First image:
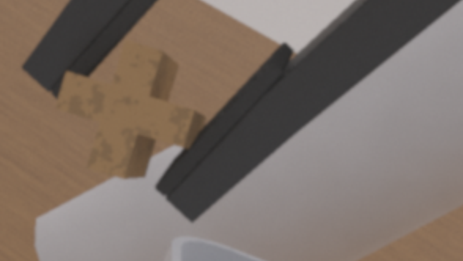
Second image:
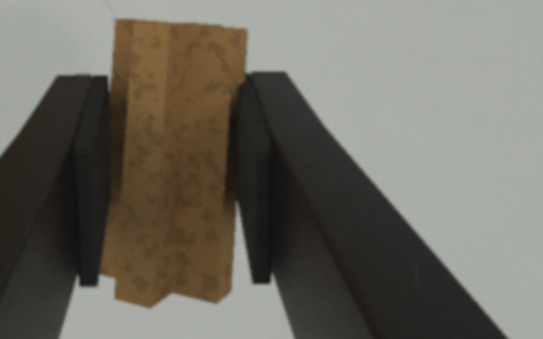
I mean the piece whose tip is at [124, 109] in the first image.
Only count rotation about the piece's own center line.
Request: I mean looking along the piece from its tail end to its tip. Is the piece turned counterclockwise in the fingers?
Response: no

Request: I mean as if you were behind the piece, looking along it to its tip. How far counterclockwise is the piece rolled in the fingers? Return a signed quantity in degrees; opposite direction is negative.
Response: -26
